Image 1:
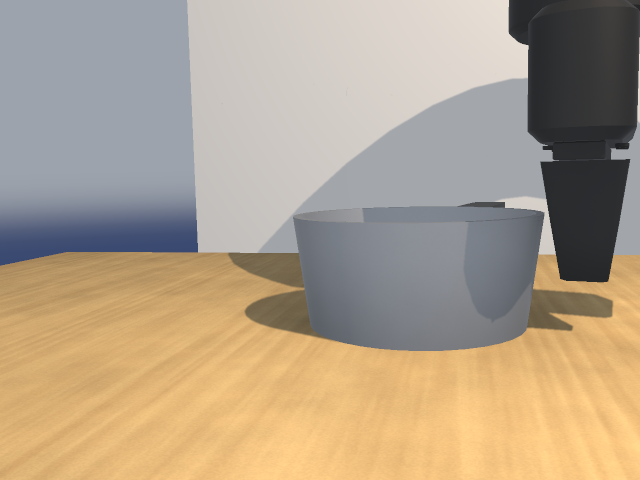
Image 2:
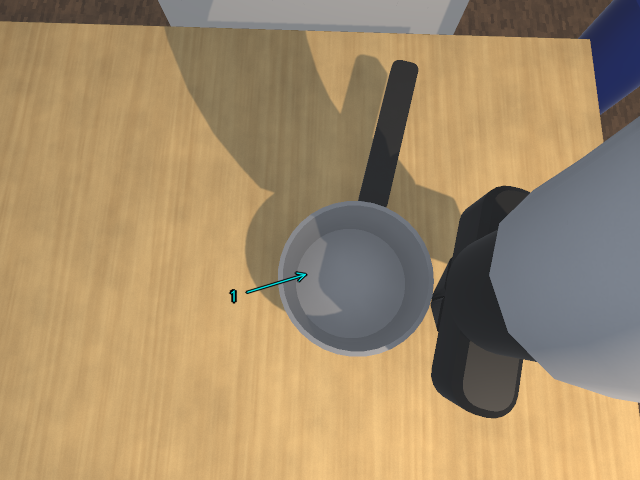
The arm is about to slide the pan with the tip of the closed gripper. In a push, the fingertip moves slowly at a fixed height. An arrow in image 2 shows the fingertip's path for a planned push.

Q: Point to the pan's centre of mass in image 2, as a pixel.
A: [355, 266]
